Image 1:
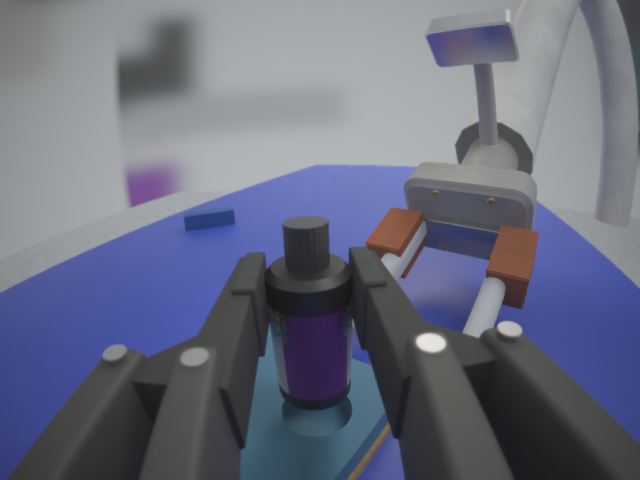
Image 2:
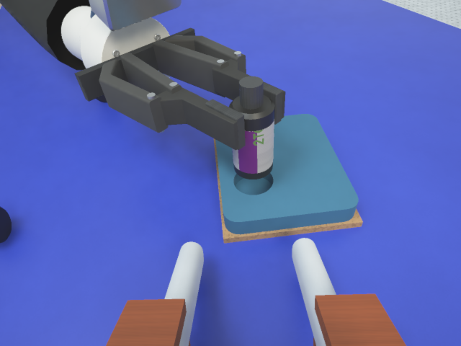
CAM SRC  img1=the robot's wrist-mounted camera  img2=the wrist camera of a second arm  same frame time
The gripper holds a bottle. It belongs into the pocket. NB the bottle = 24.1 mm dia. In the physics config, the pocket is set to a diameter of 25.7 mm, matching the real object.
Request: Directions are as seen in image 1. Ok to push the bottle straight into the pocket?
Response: Yes. It's lined up and straight, so guide it straight in.
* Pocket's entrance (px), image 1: (316, 409)
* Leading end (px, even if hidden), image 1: (315, 388)
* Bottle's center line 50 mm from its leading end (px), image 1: (307, 252)
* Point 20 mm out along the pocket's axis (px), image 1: (313, 369)
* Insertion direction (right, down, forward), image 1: [0.04, 0.94, 0.33]
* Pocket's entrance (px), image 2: (253, 180)
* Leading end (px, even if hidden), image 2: (253, 168)
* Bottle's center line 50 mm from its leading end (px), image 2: (251, 97)
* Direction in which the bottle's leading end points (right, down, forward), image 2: [0.07, 0.72, 0.69]
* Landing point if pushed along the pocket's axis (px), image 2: (253, 180)
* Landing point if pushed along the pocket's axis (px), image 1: (316, 408)
